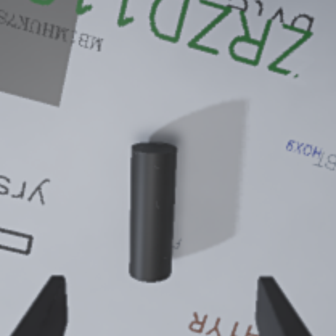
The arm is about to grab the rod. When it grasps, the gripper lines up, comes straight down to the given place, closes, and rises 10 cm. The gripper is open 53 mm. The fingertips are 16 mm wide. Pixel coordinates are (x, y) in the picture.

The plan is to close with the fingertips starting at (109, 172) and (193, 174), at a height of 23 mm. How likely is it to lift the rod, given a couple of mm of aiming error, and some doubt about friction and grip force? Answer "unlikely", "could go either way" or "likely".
could go either way
